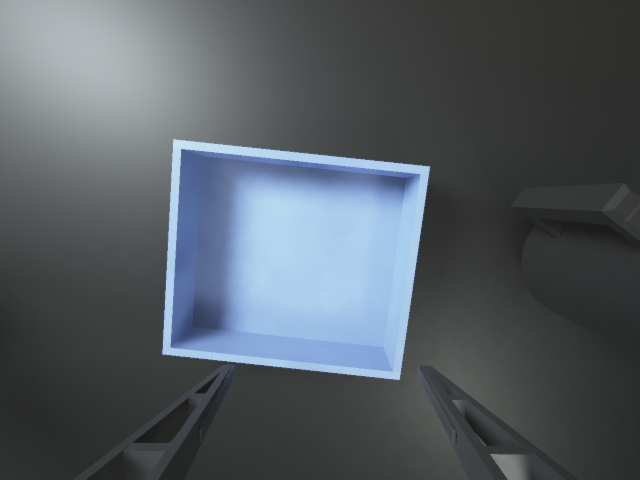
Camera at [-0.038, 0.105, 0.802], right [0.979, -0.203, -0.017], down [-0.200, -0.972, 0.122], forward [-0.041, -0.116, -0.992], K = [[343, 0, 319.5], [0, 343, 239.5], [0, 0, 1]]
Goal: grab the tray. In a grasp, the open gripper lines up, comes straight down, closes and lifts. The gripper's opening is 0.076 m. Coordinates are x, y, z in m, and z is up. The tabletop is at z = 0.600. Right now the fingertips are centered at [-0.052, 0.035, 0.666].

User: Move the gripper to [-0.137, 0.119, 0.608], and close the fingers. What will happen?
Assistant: It's held firmly, and lifts cleanly.

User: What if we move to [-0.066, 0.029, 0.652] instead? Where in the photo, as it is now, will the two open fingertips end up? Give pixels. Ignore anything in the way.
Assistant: [217, 372] and [381, 372]

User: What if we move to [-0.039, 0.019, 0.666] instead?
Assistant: [274, 399] and [455, 400]
